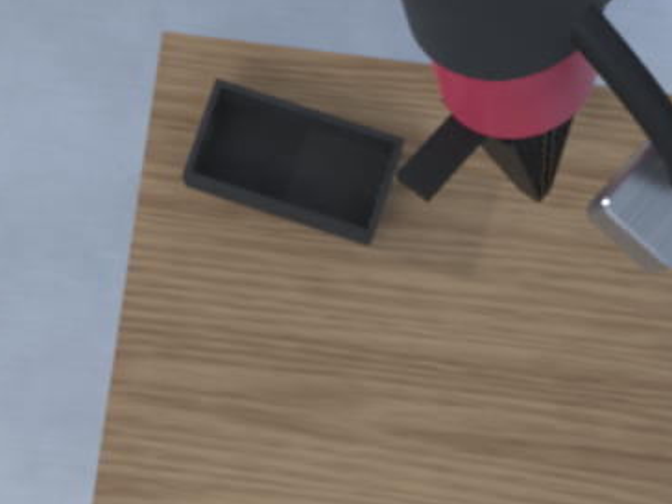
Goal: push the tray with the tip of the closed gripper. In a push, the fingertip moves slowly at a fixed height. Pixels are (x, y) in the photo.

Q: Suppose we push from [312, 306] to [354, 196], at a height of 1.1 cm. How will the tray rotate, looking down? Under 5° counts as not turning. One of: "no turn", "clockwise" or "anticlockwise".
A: anticlockwise
